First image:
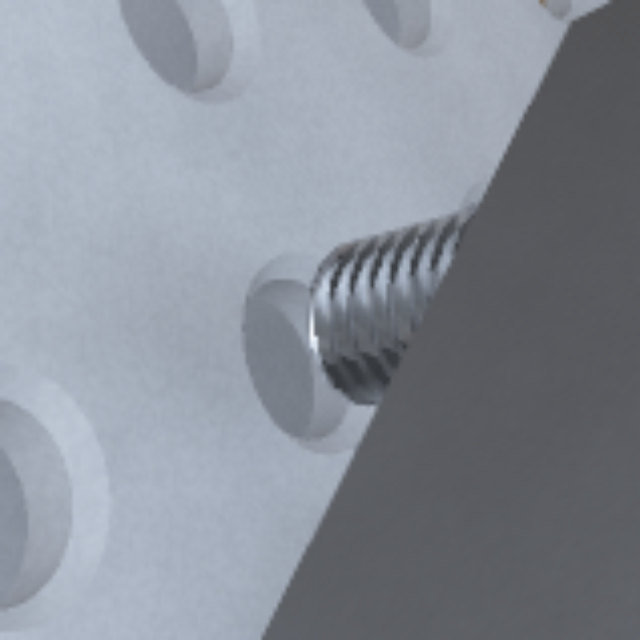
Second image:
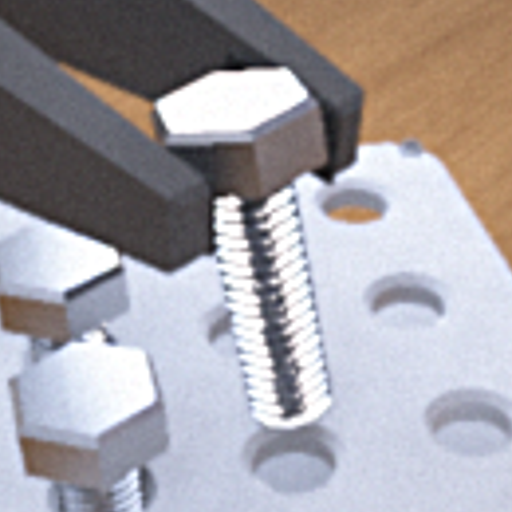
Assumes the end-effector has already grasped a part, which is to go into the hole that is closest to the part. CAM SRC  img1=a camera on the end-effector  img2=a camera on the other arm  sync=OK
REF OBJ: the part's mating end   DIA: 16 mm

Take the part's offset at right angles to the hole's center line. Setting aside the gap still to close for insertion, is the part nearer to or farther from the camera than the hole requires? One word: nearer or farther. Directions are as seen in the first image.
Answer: nearer
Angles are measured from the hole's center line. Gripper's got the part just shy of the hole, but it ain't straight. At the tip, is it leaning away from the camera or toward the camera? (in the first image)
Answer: Away
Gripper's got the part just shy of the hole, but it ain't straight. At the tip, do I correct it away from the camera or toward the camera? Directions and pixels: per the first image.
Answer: Toward
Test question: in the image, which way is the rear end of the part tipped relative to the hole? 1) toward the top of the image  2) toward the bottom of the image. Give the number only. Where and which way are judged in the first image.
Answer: 2
